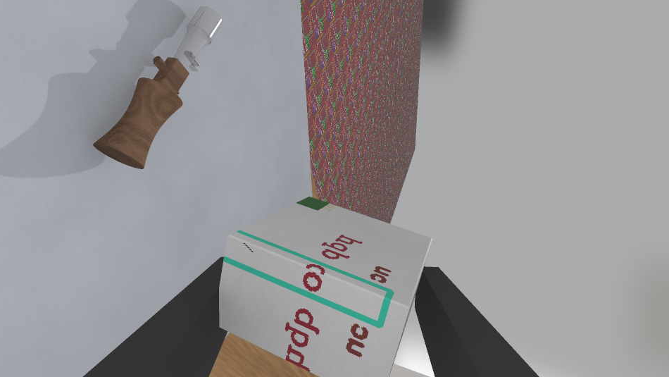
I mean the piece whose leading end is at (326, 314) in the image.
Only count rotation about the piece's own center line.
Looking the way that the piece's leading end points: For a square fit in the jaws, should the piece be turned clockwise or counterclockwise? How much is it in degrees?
counterclockwise, 20.8 degrees
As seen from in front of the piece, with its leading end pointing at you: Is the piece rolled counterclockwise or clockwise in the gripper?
counterclockwise
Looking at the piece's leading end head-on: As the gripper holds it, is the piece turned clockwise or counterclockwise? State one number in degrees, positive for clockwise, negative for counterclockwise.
-20.8
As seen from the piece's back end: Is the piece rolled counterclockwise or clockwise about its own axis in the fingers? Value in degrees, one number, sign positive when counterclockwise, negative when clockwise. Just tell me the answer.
-20.8
